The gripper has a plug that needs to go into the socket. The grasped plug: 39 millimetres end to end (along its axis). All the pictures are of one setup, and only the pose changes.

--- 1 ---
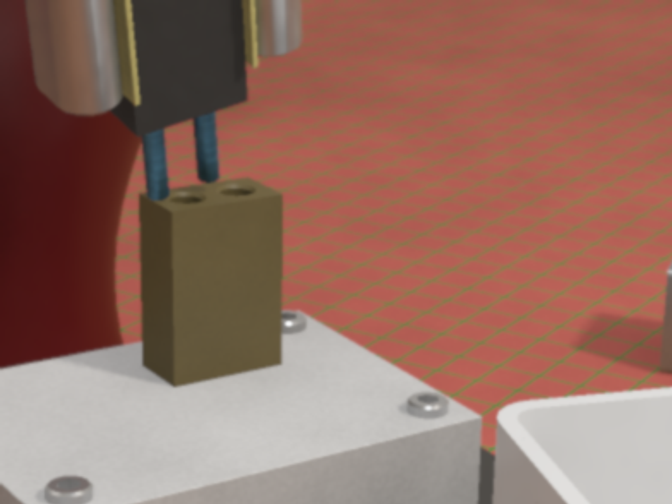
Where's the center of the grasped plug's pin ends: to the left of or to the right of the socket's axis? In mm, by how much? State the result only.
Left, 3.8 mm
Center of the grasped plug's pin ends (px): (183, 185)
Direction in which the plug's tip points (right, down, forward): [-0.05, 0.76, 0.64]

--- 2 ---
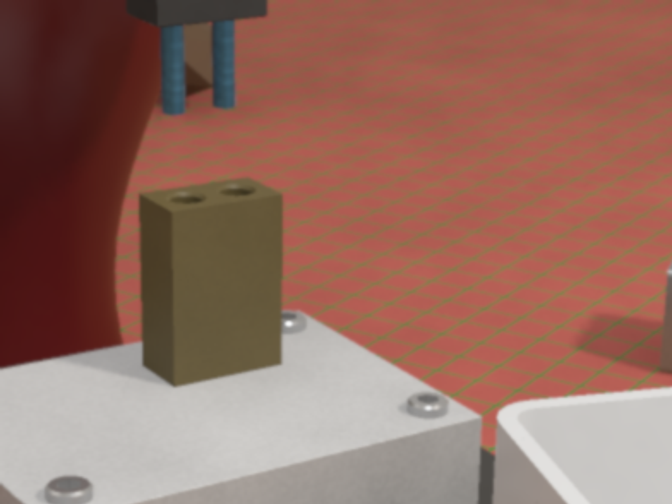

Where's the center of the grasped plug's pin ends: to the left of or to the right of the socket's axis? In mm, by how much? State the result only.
Left, 1.6 mm
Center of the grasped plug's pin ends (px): (199, 109)
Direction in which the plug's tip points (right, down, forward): [-0.05, 0.92, 0.39]

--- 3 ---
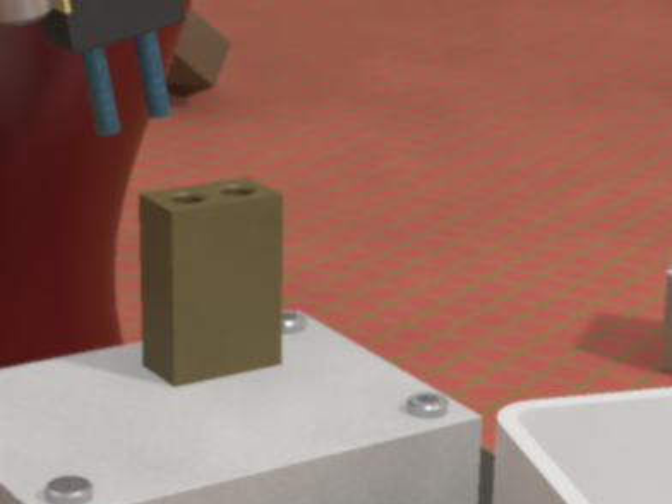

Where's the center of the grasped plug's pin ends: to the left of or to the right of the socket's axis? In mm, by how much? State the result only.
Left, 10.5 mm
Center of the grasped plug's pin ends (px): (133, 122)
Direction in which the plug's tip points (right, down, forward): [0.08, 0.87, 0.48]

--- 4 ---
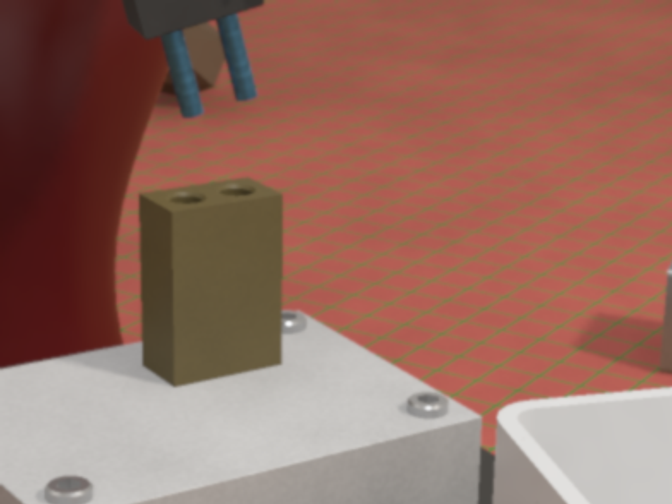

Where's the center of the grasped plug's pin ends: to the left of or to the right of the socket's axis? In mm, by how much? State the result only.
Right, 1.3 mm
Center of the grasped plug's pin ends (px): (219, 105)
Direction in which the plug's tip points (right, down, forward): [0.16, 0.86, 0.49]
